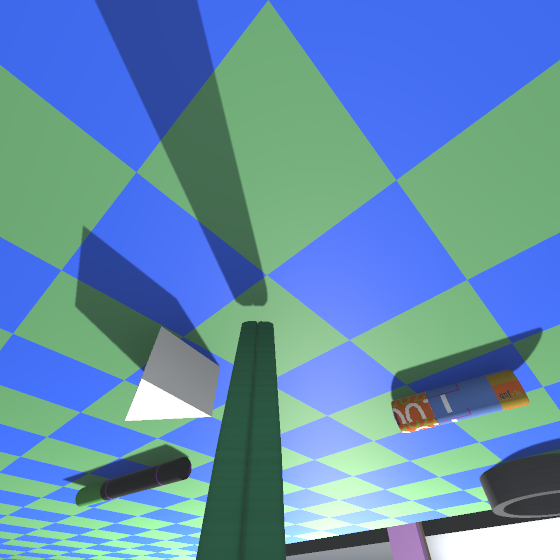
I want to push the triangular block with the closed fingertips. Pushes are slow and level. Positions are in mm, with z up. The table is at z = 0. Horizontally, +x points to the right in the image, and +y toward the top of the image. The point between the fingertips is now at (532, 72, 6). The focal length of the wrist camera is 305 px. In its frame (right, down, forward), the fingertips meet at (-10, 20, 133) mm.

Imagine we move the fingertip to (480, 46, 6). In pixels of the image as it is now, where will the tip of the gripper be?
(155, 362)

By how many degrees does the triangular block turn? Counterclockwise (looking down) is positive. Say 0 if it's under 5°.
54
